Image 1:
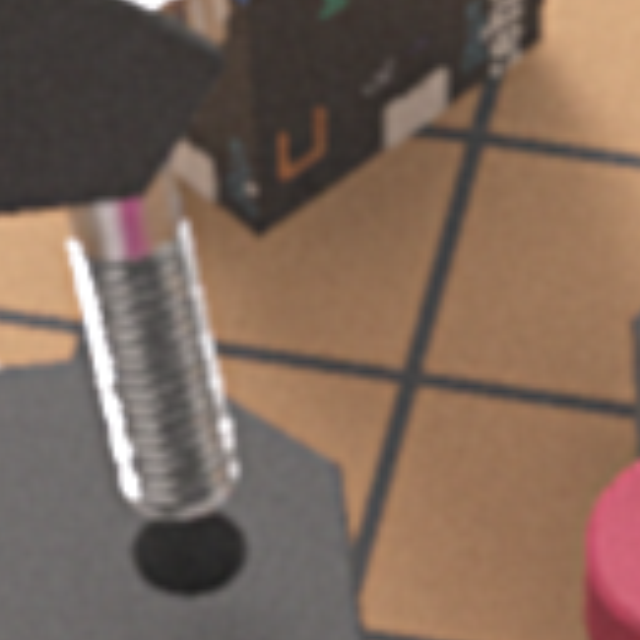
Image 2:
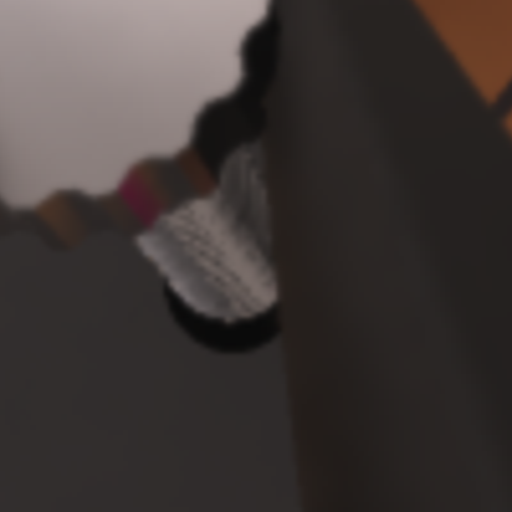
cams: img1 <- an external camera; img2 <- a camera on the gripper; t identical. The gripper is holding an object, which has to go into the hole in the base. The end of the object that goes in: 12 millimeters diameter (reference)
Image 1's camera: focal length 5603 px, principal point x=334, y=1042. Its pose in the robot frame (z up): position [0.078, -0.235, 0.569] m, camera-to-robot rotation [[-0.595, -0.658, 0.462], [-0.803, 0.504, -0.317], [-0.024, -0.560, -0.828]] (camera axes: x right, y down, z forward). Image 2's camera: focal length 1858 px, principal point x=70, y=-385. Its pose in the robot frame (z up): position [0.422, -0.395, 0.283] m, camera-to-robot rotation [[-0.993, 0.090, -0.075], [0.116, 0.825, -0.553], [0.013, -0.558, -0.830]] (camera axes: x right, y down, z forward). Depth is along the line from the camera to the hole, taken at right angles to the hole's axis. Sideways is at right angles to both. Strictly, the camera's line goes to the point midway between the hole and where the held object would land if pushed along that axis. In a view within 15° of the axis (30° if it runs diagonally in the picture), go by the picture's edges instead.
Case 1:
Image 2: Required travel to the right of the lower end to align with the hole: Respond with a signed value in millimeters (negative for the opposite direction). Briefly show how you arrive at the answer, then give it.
Lower end at x=231, y=254, hole at x=229, y=284
Gap along the axis ≈ 9.8 mm
Pushed straight in, it lands at x=222, y=282
Its miss has a component of 7.3 px to the left
Scale that way ≈ 10.73 px/mm
Offset = 7.3 / 10.73 = 0.7 mm
Answer: +0.7

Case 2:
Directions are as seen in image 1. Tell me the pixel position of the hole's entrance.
x=189, y=551

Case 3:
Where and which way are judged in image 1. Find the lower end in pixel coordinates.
x=183, y=487

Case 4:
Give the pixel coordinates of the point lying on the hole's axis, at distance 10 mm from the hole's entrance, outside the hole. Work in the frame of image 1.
x=185, y=491

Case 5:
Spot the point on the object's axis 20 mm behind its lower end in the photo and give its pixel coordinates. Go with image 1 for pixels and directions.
x=150, y=334

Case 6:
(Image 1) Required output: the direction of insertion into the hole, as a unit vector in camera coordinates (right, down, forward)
[0.02, 0.56, 0.83]

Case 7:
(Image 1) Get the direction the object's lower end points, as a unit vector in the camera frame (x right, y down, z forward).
[0.15, 0.73, 0.67]

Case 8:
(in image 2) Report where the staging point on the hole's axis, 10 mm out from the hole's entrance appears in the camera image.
x=239, y=255

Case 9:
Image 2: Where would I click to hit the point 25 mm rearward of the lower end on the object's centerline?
x=174, y=171

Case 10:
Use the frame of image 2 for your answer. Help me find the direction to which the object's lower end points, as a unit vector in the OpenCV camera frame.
[0.25, 0.54, 0.80]

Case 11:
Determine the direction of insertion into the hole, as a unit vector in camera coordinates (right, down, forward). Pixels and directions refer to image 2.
[-0.01, 0.56, 0.83]

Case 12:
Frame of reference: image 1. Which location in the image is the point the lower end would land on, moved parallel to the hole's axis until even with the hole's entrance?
x=187, y=546

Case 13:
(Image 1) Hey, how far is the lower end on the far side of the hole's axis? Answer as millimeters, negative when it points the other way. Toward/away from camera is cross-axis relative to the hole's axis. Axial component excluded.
+0.7
